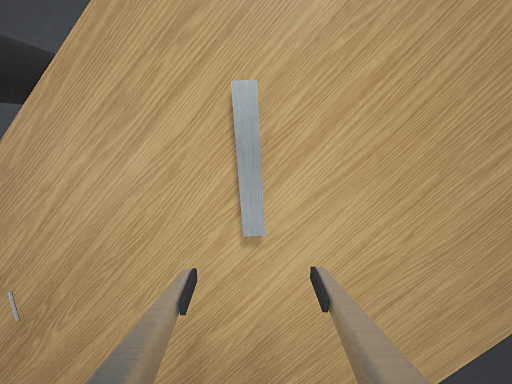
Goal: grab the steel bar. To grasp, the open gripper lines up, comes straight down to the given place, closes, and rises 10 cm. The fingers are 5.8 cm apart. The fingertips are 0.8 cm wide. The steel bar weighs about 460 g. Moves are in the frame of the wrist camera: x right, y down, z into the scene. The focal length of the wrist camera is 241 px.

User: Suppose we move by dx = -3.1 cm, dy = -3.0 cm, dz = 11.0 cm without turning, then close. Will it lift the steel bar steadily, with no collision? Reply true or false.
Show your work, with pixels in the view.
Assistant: Open fingertips: (192, 204) and (252, 204)
Their height above the table: 1.2 cm
Way in: a finger hits the steel bar at (252, 203).
Answer: false
